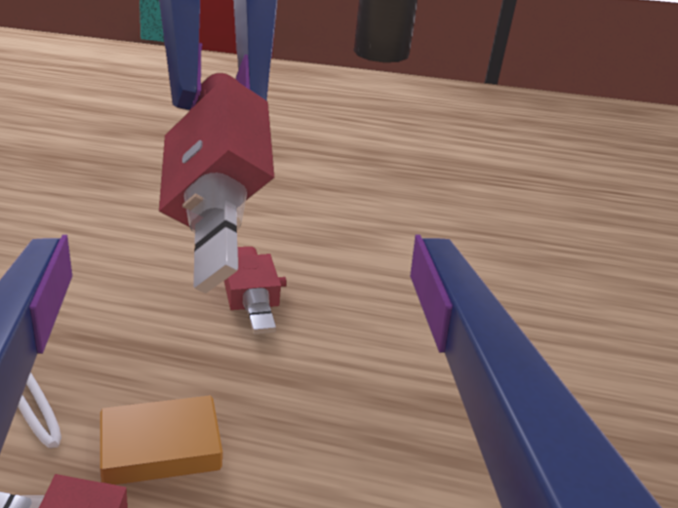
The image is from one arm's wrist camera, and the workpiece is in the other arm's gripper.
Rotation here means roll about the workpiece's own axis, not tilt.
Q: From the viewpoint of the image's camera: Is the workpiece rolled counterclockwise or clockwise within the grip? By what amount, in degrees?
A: 23° clockwise
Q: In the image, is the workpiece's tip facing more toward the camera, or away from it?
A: Toward
